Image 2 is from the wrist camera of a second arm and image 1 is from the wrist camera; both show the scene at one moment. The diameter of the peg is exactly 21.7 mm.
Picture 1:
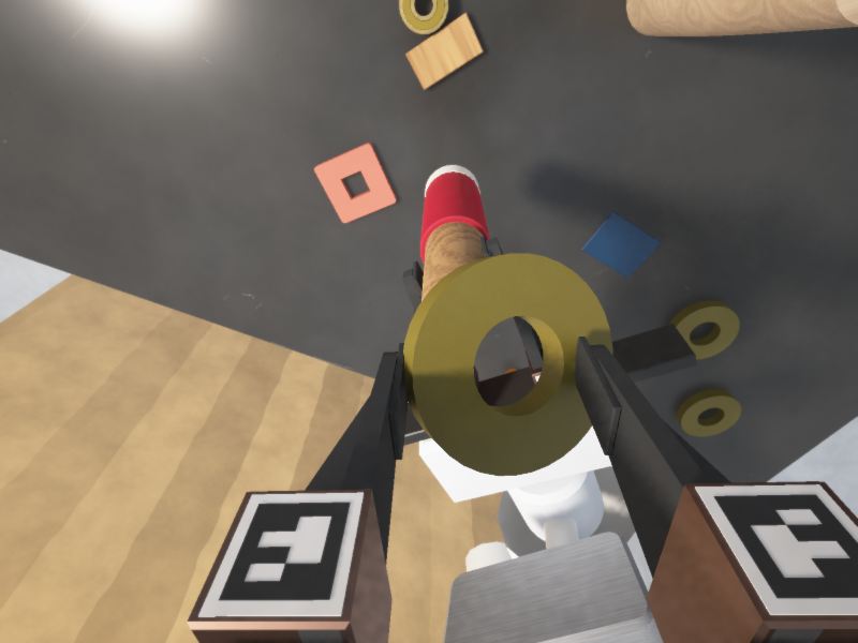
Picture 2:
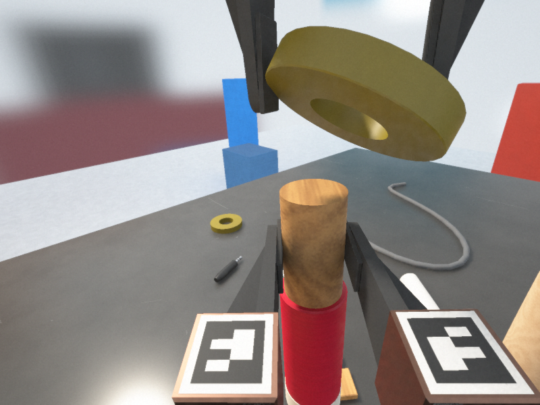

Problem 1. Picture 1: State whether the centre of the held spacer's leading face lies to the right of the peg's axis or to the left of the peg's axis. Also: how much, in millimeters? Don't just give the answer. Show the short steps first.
Leading end at [502, 360], peg at [459, 309]
Gap along the axis ≈ 22.0 mm
Pushed straight on, it lands at [493, 311]
Its miss has a component of 33.9 px right
Scale that way ≈ 3.55 px/mm
Offset = 33.9 / 3.55 = 9.5 mm
So: right, 9.5 mm
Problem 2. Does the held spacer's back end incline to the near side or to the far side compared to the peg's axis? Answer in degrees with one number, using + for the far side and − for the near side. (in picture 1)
-26
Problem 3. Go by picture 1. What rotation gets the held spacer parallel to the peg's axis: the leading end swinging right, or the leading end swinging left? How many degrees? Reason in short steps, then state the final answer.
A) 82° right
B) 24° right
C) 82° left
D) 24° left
Leading end at [502, 360]
10 mm back along its center line: [523, 367]
If it were straight, that would be at [507, 388]
The difference has a component of 18.3 px right
At about 4.57 px/mm, that's 18.3 / 4.57 = 4.0 mm
Its back end leans asin(4.0 / 10) = 24° that way, so its leading end points left
So: B
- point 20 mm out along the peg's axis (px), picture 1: [462, 353]
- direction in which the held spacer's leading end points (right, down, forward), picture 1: [-0.31, -0.07, 0.95]
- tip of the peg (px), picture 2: [313, 190]
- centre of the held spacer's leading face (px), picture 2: [347, 120]
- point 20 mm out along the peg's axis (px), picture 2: [313, 127]
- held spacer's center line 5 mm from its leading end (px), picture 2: [356, 103]
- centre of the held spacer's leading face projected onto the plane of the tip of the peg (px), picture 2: [343, 194]
